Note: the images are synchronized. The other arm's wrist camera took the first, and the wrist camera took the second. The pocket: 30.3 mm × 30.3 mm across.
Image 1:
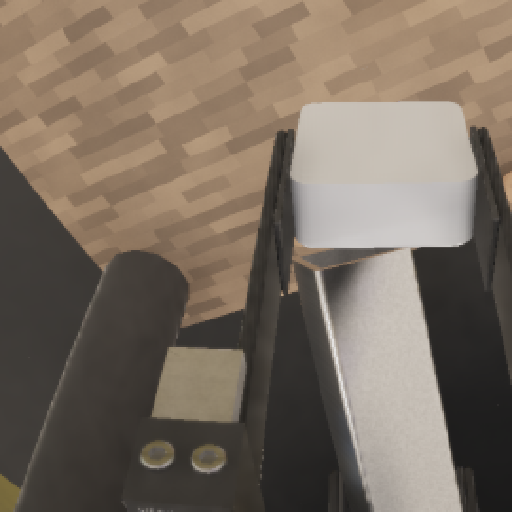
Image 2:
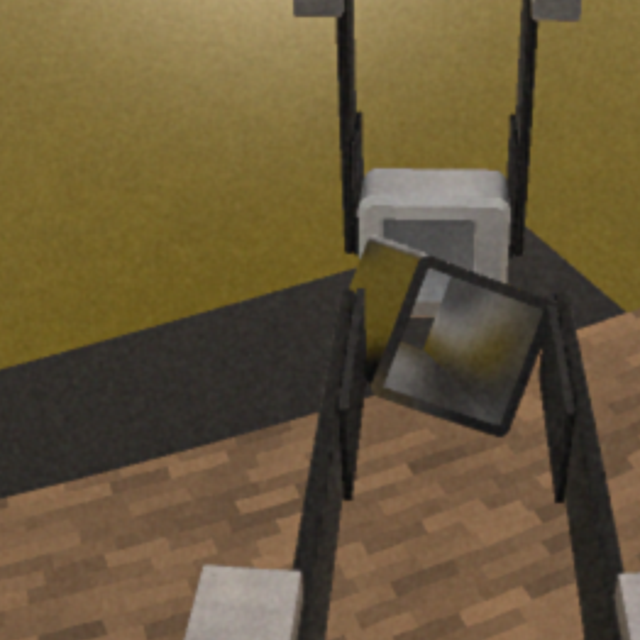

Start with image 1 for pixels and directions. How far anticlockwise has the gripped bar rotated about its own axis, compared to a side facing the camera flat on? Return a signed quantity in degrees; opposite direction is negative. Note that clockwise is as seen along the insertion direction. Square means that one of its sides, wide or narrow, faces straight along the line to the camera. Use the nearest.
-16.5

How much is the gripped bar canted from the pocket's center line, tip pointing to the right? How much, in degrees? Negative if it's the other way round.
-9.7

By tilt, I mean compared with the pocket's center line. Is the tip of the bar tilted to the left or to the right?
The tip is tilted to the left.

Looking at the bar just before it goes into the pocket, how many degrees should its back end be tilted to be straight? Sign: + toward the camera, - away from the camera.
-27.1°

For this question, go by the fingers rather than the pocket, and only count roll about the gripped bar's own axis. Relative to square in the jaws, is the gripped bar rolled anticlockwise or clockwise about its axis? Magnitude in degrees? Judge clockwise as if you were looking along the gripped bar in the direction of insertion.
clockwise, 20.1°

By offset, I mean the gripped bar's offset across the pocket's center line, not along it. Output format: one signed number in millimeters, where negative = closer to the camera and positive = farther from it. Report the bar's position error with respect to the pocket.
1.6

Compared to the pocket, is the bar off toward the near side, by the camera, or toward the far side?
Toward the far side, 1.6 mm.

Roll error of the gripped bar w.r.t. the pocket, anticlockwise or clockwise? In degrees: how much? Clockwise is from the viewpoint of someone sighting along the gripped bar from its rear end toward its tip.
clockwise, 22.5°

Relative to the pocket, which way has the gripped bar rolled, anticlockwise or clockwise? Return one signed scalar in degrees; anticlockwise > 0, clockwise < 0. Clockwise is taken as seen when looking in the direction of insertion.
-22.5
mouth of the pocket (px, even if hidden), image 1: (376, 205)
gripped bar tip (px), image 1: (349, 252)
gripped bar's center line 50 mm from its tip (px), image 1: (380, 403)
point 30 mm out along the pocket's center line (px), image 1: (377, 285)
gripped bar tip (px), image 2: (399, 296)
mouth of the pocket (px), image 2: (428, 261)
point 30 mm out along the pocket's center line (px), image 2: (426, 315)
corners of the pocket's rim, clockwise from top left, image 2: (379, 218), (477, 220), (474, 302), (381, 301)
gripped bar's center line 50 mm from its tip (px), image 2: (425, 318)
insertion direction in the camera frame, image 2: [0.00, -0.43, 0.90]
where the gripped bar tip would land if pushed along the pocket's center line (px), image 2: (401, 265)
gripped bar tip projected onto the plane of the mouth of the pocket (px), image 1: (347, 203)
